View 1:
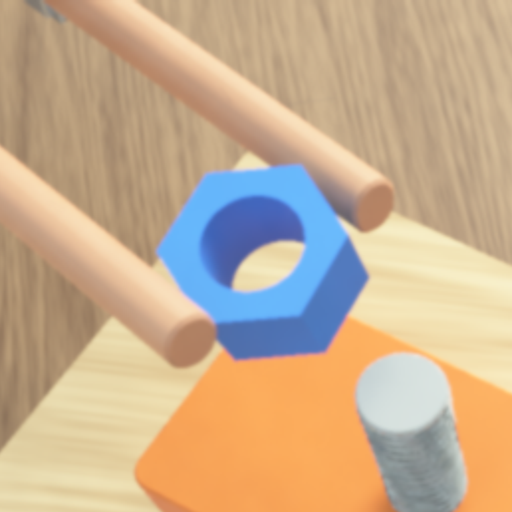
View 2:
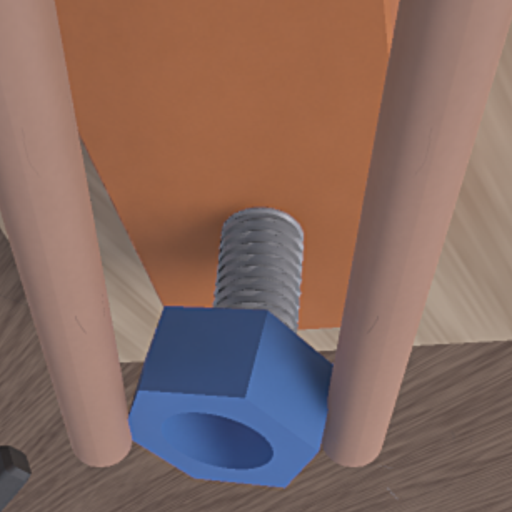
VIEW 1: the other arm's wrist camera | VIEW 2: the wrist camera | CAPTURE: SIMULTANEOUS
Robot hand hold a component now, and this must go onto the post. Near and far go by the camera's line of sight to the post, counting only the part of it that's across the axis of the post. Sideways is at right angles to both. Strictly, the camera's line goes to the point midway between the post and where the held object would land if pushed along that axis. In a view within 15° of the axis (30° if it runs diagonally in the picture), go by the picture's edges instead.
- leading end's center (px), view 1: [281, 286]
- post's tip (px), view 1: [401, 391]
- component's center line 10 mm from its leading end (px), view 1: [260, 254]
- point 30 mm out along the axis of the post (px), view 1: [371, 283]
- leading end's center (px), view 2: [238, 360]
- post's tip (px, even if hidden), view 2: [246, 407]
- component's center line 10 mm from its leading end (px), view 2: [222, 420]
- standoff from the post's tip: 7 mm
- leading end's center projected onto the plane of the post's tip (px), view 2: [242, 322]
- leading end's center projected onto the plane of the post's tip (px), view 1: [291, 309]

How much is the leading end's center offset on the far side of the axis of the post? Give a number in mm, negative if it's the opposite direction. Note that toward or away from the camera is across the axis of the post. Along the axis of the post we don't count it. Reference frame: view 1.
22

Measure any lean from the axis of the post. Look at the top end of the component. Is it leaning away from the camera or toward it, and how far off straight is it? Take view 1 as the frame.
Toward the camera, 5 degrees

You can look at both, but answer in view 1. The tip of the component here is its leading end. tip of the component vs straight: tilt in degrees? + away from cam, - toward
+5°
